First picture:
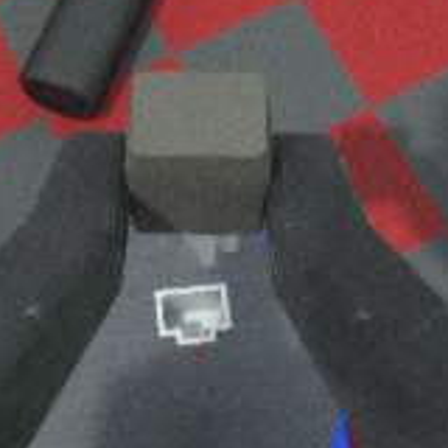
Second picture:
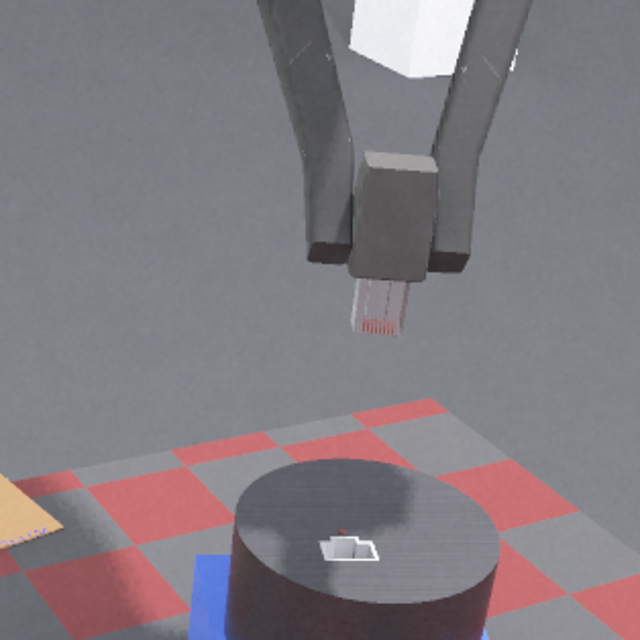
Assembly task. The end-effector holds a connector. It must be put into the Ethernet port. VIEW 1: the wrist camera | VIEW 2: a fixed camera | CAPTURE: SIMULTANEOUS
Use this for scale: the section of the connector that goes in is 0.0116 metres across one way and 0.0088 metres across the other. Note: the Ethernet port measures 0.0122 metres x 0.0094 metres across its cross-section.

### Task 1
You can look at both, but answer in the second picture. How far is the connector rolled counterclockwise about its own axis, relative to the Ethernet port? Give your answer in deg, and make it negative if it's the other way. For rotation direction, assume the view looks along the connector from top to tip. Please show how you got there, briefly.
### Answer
Across its tip, its midline runs from (351, 327) to (400, 331)
Matched to the Ethernet port, that would run from (352, 328) to (399, 329)
So it's rolled about 7° clockwise
So: -7
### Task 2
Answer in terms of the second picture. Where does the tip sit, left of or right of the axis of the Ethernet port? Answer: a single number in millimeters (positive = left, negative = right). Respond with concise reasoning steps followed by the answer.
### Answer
Tip at (376, 329), Ethernet port at (349, 551)
Gap along the axis ≈ 60.2 mm
Pushed straight in, it lands at (344, 540)
Its miss has a component of 6.0 px left
Scale that way ≈ 3.91 px/mm
Offset = 6.0 / 3.91 = 1.5 mm
So: 1.5
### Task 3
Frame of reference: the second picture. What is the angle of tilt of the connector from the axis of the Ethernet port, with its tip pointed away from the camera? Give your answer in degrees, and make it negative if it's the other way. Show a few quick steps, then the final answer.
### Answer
Tip at (376, 329)
30 mm back along its center line: (393, 209)
If it were straight, that would be at (393, 209)
The difference has a component of 0.0 px farther from the camera
At about 1.52 px/mm, that's 0.0 / 1.52 = 0.0 mm
Its top leans asin(0.0 / 30) = 0° that way
So: 0
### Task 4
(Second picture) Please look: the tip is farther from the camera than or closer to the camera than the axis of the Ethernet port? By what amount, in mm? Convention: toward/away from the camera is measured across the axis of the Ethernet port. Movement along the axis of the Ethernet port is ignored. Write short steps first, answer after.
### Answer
The second picture: tip at (376, 329), Ethernet port at (349, 551)
The first picture: tip at (197, 230), Ethernet port at (193, 309)
Let g be the gap along the axis, d the offset away from the second picture's camera, and s the offset to the right in the second picture
s ≈ -1.5 mm
In the second picture it looks 53.1 mm out along the axis: 0.84 g + 0.54 d = 53.1
In the first picture it looks 11.7 mm out along the axis: 0.27 g - 0.95 d + 0.16 s = 11.7
Solving: g = 60.3 mm, d = 4.6 mm
So: farther, 4.6 mm
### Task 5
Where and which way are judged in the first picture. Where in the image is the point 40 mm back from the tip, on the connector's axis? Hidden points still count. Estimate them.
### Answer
(198, 117)
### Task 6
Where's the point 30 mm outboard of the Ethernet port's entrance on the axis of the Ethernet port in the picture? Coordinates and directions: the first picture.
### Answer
(193, 262)
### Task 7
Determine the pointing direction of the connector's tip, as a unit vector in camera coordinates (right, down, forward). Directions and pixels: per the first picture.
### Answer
[0.00, 0.40, 0.91]
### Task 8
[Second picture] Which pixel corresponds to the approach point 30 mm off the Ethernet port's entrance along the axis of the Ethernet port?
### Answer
(364, 449)
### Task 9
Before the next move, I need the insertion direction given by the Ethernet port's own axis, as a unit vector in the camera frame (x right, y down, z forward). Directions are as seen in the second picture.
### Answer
[-0.09, 0.85, 0.51]
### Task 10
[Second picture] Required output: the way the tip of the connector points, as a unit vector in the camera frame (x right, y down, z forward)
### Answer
[-0.09, 0.85, 0.51]
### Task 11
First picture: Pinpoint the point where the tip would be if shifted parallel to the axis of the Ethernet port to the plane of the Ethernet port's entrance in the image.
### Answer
(196, 333)
